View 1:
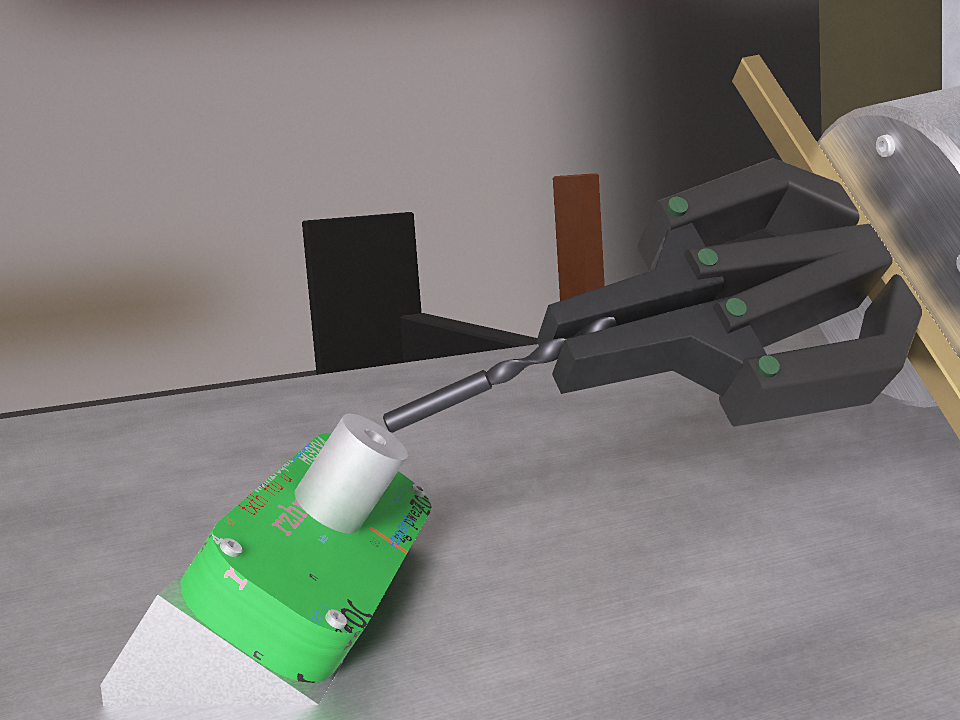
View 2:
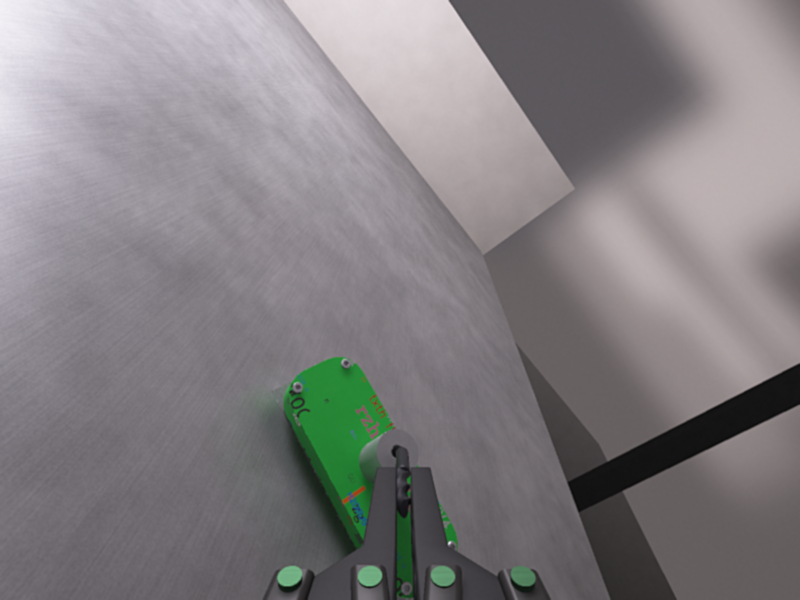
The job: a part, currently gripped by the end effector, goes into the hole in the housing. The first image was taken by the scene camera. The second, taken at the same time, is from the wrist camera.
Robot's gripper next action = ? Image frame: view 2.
Tilt the part's tail end 12° toward the top of the picture and 31° away from the viewer, pivoting on its leading end. Shift the part 1.0 mm toward the top of the picture. Then push it straight in.
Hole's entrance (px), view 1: x=375, y=436
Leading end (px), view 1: x=386, y=424
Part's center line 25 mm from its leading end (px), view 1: x=491, y=377
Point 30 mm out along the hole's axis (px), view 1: x=450, y=323
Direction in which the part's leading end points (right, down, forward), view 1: [-0.91, 0.41, 0.03]
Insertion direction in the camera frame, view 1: [-0.55, 0.81, 0.21]
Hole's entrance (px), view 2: x=398, y=451
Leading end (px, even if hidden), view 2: x=402, y=453
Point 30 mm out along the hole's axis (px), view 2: x=435, y=433
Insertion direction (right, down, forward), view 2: [-0.38, 0.46, 0.80]
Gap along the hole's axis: 3.4 mm
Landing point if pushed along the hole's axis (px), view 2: x=398, y=454
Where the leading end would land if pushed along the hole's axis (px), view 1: x=378, y=436

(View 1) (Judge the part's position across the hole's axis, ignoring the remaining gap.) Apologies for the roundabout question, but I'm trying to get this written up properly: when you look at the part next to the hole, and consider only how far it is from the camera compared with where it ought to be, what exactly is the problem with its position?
It's too far from the camera

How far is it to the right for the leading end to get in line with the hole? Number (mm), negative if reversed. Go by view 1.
-0.5

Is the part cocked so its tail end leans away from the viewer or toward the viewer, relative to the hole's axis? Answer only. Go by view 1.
Away

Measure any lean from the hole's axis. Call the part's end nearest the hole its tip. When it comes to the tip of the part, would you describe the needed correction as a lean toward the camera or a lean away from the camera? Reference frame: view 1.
Away
